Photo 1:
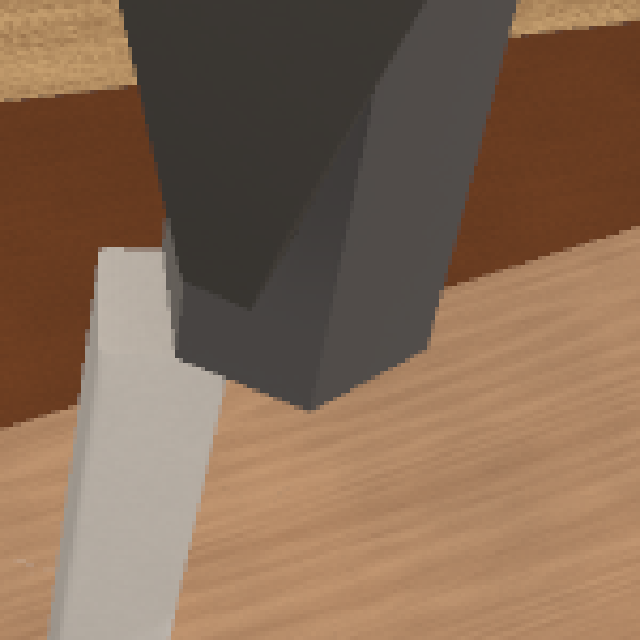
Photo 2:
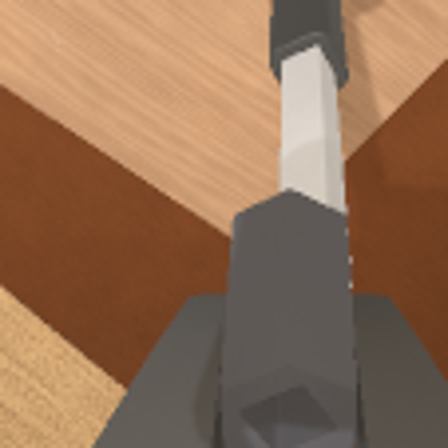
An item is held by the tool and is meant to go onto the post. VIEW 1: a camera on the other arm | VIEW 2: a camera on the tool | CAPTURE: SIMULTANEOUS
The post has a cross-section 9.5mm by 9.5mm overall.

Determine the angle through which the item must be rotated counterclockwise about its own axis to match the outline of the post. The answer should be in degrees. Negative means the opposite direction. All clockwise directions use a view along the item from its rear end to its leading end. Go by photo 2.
-4
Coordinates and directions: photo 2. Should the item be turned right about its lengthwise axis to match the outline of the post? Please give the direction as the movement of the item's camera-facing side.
yes
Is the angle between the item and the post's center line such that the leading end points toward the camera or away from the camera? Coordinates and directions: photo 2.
toward
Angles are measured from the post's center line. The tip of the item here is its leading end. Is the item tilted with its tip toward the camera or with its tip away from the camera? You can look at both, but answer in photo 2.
It's tilted 2° with its tip toward the camera.
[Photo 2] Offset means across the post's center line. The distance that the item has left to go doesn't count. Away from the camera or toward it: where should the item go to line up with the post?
Away from it
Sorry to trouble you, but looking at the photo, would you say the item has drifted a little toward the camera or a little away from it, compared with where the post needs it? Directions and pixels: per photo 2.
toward
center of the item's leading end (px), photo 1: (292, 299)
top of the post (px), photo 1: (164, 302)
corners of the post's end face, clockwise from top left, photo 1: (98, 247), (229, 253), (233, 359), (98, 353)
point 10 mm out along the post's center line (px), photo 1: (180, 211)
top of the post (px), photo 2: (315, 277)
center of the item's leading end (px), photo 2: (290, 240)
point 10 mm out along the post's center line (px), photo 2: (316, 316)
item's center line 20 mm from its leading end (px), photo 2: (289, 324)
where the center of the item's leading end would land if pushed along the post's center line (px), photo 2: (290, 237)
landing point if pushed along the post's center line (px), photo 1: (290, 306)
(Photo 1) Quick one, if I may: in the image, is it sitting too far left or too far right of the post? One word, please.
right
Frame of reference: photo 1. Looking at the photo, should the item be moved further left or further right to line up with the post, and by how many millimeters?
Further left, 8.8 mm
